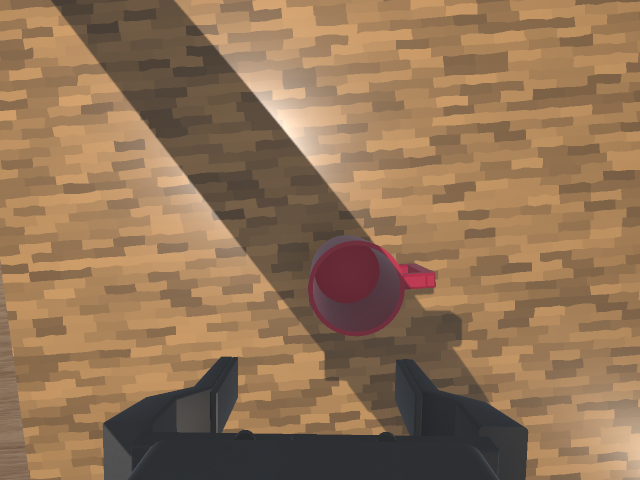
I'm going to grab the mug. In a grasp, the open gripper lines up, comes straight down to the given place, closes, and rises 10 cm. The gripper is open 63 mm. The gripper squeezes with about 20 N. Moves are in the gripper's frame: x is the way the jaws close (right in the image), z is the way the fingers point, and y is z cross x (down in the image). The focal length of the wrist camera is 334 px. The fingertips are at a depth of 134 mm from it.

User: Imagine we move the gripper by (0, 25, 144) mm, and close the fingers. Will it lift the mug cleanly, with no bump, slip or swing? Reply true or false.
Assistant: false

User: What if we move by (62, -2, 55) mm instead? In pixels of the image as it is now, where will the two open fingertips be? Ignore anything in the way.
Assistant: (371, 329) and (482, 330)

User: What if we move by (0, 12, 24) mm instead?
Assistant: (250, 376) and (382, 378)
